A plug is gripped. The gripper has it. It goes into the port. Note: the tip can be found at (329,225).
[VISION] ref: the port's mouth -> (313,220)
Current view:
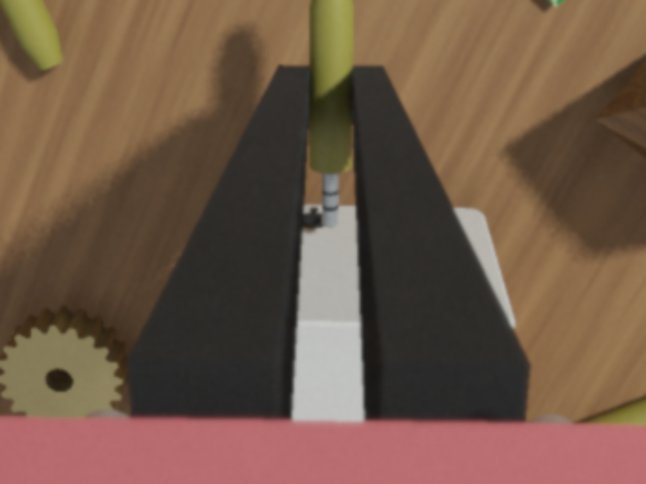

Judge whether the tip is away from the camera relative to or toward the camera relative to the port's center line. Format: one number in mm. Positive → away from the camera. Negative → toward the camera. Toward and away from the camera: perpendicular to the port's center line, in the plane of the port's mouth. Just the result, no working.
-9.9
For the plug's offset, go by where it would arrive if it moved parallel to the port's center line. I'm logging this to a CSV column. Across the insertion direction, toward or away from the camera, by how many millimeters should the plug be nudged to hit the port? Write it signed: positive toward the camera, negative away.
-9.9
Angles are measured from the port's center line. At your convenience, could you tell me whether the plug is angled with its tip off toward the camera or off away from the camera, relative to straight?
Toward
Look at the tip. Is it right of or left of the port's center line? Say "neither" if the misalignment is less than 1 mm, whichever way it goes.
Right
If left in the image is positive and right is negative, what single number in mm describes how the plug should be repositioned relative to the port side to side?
+3.8 mm
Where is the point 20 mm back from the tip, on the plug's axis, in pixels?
(330,139)
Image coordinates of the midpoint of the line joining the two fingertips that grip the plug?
(330,89)
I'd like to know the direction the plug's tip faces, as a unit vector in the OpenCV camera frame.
[0.00, 0.96, 0.26]
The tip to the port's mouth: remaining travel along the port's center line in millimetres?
4.4 mm
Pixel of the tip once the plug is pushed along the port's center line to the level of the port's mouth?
(329,243)
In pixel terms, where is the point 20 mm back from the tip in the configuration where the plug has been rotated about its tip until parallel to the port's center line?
(330,140)
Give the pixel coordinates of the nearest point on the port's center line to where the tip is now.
(313,203)
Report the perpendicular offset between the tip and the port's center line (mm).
10.6
